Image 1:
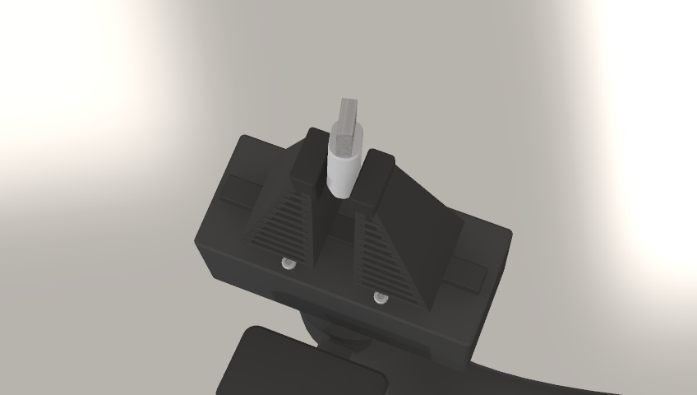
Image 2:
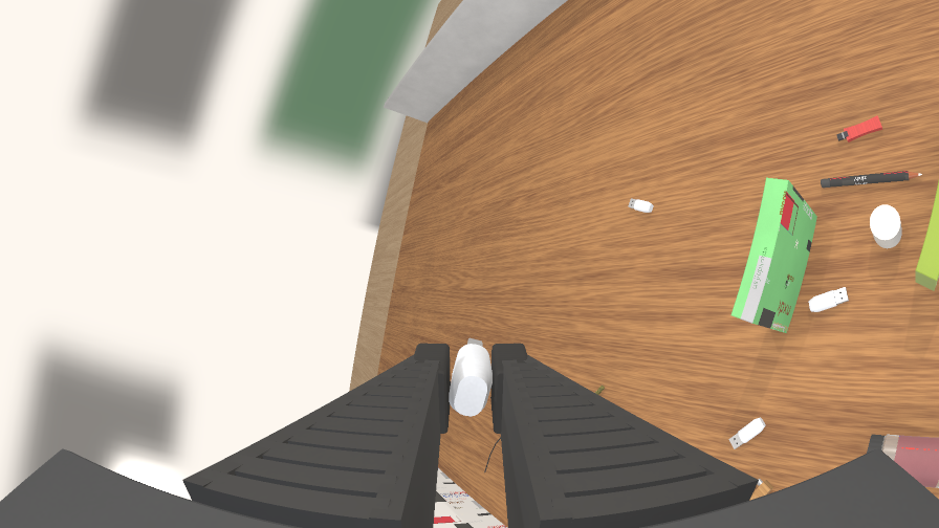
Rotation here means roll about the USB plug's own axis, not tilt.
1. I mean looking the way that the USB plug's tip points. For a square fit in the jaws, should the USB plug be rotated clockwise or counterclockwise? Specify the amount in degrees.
counterclockwise, 14°
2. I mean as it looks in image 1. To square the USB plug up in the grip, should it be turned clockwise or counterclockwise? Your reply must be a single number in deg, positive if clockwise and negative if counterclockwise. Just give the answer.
14
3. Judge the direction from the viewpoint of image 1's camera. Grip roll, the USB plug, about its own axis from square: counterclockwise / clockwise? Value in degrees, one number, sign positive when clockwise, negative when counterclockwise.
-14
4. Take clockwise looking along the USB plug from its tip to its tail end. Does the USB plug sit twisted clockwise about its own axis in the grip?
no
